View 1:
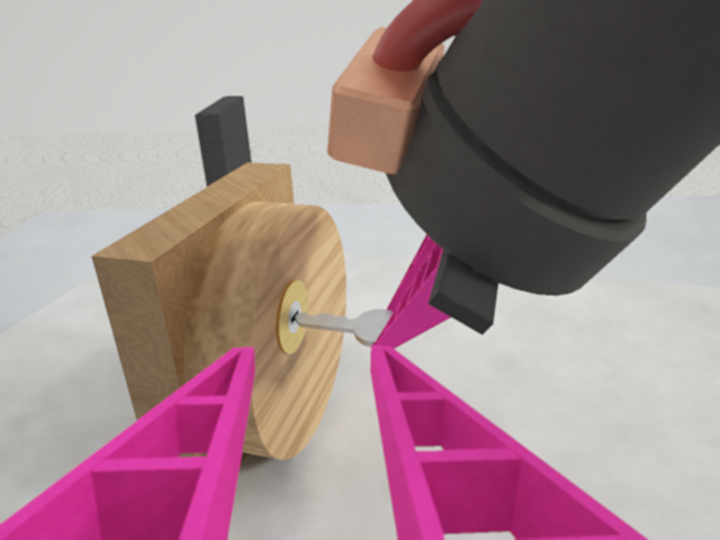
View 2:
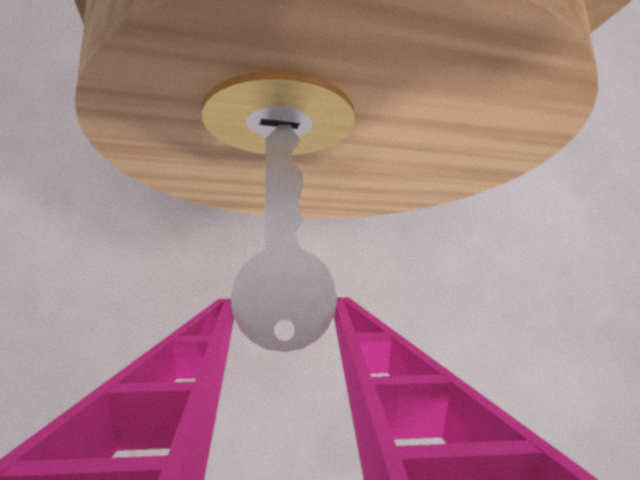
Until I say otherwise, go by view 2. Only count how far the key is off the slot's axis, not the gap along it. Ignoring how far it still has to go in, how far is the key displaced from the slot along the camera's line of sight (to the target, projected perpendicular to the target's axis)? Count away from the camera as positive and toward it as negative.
+1.4 mm
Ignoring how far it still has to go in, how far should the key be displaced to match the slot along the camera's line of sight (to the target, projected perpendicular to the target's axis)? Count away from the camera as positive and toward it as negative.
-1.4 mm
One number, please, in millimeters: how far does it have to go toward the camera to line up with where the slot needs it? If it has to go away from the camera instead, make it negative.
+1.4 mm
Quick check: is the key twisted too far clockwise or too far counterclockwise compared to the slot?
counterclockwise
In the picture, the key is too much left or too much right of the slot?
Too much right
